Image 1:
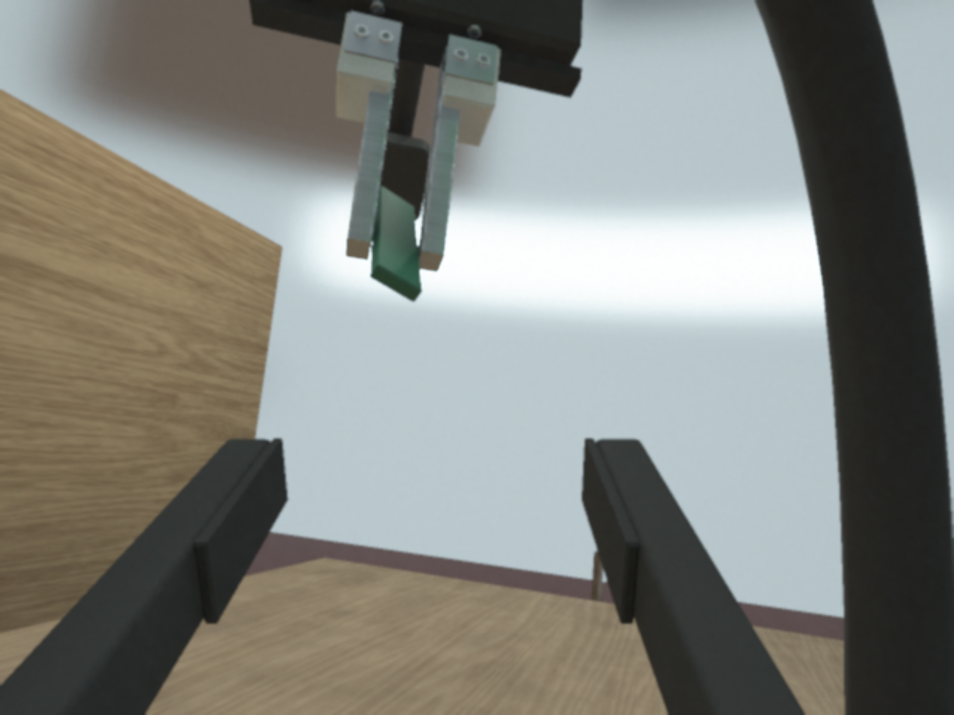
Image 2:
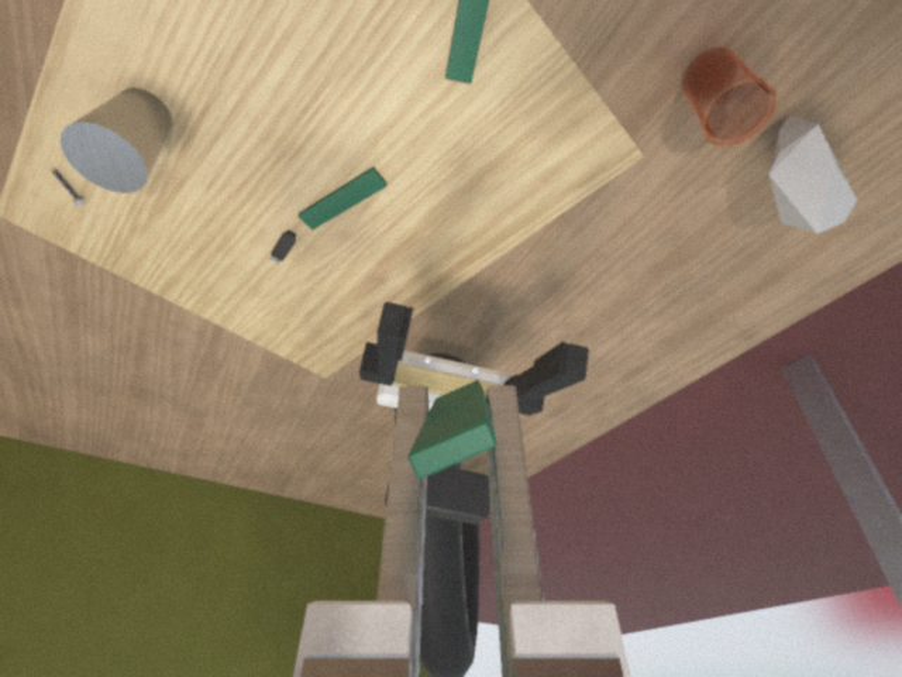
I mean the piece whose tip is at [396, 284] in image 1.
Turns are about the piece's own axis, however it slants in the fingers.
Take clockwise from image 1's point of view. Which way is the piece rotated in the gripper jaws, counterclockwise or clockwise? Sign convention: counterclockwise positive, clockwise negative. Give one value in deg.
-23.9
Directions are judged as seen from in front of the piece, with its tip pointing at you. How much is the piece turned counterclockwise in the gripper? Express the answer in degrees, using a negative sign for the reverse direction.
-23.9
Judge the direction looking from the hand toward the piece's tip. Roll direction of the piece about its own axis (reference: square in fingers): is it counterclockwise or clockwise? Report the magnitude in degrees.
23.9° counterclockwise
